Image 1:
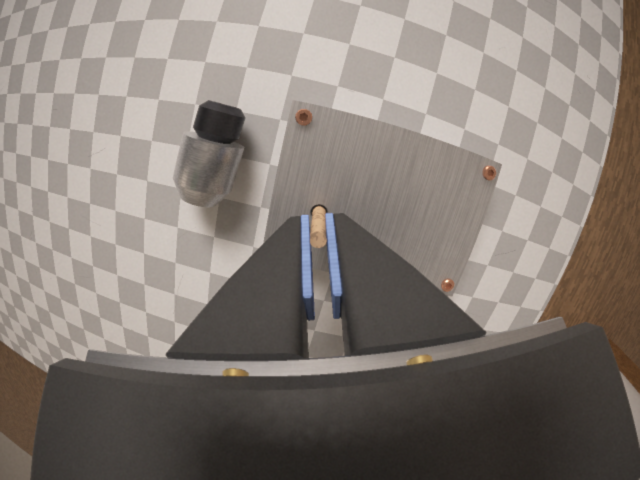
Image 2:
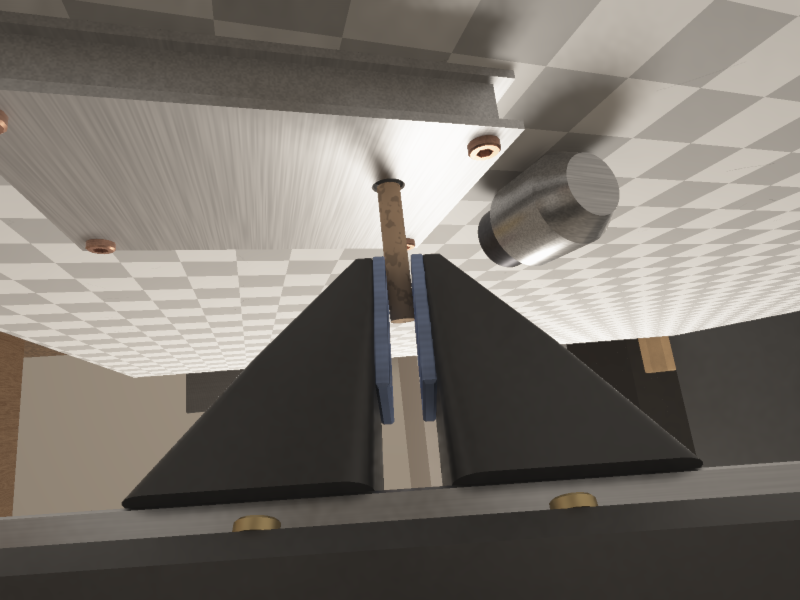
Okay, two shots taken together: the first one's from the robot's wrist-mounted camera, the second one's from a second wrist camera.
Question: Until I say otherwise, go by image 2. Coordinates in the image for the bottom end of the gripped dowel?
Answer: (388, 187)
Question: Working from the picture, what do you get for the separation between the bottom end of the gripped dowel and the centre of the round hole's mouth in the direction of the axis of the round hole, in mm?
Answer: 0.2 mm
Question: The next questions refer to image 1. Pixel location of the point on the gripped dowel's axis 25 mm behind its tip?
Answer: (318, 235)
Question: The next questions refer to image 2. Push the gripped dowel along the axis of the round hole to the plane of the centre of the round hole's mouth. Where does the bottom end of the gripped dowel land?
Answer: (388, 186)
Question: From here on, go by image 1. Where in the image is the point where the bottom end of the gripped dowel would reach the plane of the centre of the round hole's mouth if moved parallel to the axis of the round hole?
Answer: (319, 212)
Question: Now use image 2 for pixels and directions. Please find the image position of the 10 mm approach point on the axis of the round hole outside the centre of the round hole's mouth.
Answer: (393, 230)
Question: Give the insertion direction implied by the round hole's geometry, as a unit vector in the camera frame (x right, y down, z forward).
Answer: [-0.11, -0.97, 0.22]
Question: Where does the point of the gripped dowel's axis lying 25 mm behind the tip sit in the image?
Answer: (400, 301)
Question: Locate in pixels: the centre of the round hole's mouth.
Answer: (388, 186)
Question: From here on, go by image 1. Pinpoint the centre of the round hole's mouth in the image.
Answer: (319, 213)
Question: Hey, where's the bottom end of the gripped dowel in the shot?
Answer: (319, 212)
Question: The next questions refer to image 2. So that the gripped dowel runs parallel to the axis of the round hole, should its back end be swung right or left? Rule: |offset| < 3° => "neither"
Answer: neither
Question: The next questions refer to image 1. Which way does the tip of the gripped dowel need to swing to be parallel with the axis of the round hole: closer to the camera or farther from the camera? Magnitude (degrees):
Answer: 0°
